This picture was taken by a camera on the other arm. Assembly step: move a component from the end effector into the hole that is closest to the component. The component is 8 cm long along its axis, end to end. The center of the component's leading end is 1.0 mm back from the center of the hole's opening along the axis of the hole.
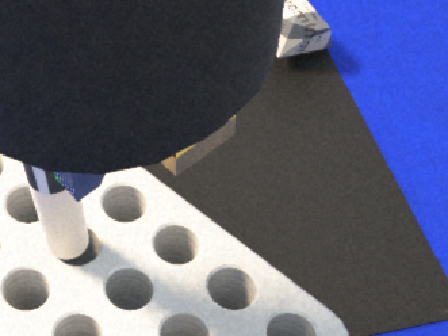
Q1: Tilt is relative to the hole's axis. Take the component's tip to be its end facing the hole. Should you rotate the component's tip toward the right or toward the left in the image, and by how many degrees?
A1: Toward the left, 6°
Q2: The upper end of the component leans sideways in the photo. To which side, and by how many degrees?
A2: Left, 6°
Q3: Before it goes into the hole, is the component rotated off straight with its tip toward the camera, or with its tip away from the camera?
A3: It's rotated with its tip away from the camera.
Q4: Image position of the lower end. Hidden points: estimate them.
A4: (67, 241)
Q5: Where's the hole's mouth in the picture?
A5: (77, 243)
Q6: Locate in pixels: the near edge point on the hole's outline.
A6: (77, 264)
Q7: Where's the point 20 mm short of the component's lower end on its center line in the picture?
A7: (59, 208)
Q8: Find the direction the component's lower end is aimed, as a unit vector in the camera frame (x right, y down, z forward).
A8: [0.12, 0.50, 0.86]
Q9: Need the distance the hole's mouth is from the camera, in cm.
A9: 26.6 cm
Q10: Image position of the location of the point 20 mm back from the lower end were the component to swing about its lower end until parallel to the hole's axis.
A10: (67, 202)
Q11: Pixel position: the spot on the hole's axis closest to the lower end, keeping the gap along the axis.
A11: (77, 242)
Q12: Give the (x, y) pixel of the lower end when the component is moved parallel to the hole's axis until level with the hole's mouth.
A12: (67, 242)
